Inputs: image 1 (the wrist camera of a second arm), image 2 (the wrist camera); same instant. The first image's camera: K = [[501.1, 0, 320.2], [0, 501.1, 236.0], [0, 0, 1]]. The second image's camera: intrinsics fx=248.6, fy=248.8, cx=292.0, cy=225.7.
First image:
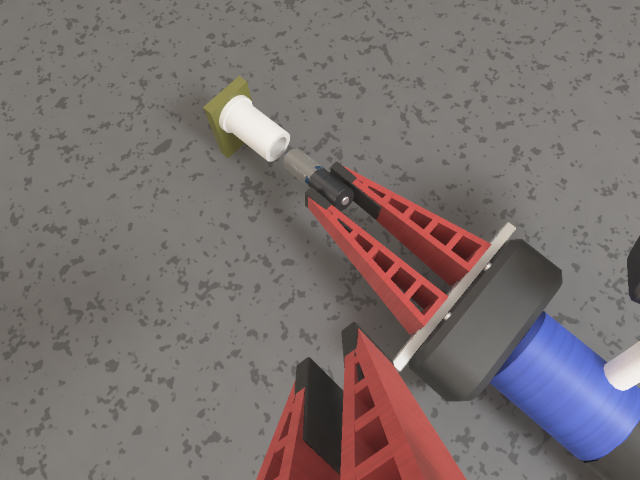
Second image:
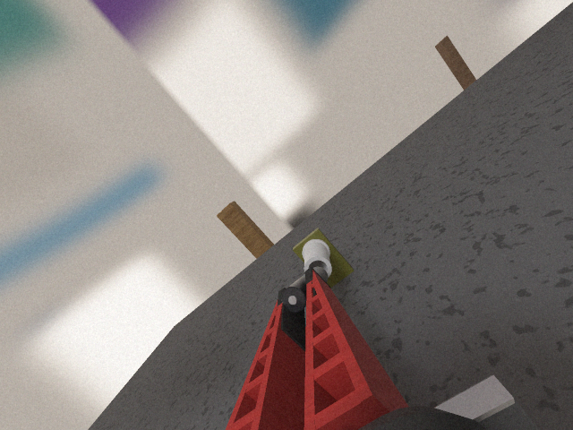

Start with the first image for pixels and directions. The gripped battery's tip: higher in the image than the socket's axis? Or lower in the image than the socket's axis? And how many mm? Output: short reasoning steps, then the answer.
Tip at (292, 158), socket at (278, 147)
Gap along the axis ≈ 12.2 mm
Pushed straight in, it lands at (278, 147)
Its miss has a component of 0.2 px toward the bottom of the picture
Scale that way ≈ 1.64 px/mm
Offset = 0.2 / 1.64 = 0.1 mm
So: 0.1 mm lower
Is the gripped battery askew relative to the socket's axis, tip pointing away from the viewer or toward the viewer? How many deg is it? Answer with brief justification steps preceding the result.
If it were straight, the gripped battery would be seen about 67° from end-on
It's seen about 46° from end-on
Its tail end leans 67 - 46 = 21° toward the viewer, so its tip points away from the viewer
So: 21 degrees away
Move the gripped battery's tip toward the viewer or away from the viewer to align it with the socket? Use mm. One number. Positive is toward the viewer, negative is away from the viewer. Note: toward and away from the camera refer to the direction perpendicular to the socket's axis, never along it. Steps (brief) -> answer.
The first image: tip at (292, 158), socket at (278, 147)
The second image: tip at (318, 276), socket at (317, 269)
Let g be the gap along the axis, d the offset away from the first image's camera, and s the offset downward in the first image
s ≈ 0.1 mm
In the first image it looks 11.0 mm out along the axis: 0.9 g + 0.43 d = 11.0
In the second image it looks -0.2 mm across the axis (right is positive): 0.81 d - 0.58 s = -0.2
Solving: g = 12.3 mm, d = -0.2 mm
So: -0.2
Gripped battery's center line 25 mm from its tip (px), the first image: (317, 178)
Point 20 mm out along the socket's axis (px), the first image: (302, 166)
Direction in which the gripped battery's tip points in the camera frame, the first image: [-0.60, -0.54, 0.59]
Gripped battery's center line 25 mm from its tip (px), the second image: (307, 286)
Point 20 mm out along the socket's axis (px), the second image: (319, 281)
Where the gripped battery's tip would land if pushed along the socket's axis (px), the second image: (317, 269)
